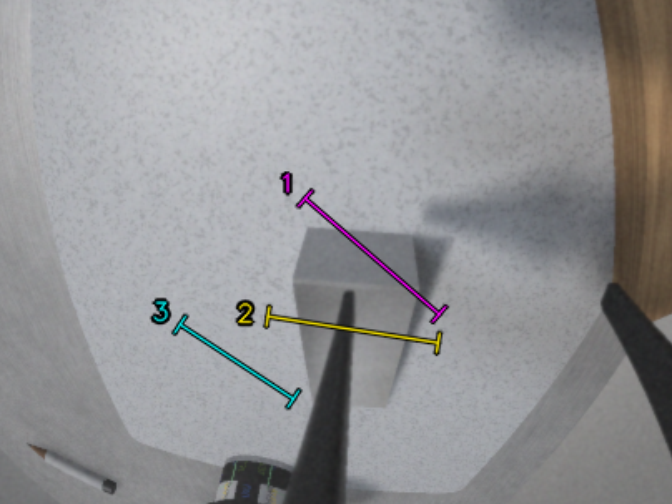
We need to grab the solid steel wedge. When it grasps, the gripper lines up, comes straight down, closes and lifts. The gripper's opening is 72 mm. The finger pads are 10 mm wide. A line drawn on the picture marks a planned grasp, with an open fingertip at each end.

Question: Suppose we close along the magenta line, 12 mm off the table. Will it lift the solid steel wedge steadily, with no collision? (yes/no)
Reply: no
